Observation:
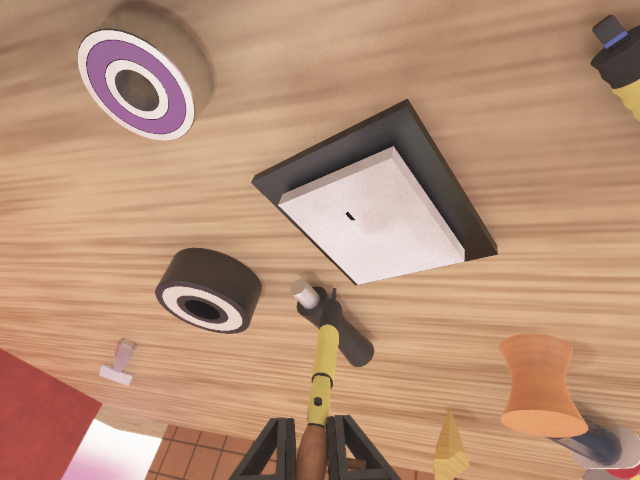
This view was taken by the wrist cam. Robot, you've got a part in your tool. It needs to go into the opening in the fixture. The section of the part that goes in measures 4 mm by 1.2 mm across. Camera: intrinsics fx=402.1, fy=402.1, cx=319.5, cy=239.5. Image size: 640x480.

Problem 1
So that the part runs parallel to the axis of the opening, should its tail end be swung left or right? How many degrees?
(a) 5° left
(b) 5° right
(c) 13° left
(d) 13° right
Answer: a

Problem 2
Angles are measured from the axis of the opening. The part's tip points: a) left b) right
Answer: a

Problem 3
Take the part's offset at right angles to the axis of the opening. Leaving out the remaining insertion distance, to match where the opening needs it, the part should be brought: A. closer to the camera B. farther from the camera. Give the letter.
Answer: A

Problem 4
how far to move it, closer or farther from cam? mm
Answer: closer, 3.9 mm

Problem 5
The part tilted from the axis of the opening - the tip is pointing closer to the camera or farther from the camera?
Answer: farther

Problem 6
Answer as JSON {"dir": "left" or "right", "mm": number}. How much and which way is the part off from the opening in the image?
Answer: {"dir": "right", "mm": 0.8}

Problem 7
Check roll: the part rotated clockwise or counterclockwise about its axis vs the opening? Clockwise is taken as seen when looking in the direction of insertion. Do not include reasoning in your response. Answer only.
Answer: clockwise

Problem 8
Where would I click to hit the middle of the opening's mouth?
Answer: (350, 216)

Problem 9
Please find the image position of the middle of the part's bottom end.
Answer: (334, 291)

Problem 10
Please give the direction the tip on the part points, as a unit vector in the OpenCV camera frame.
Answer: [0.13, -0.71, 0.69]

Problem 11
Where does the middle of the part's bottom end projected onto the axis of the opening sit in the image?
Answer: (333, 284)

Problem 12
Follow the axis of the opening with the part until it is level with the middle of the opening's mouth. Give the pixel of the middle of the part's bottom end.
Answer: (350, 224)
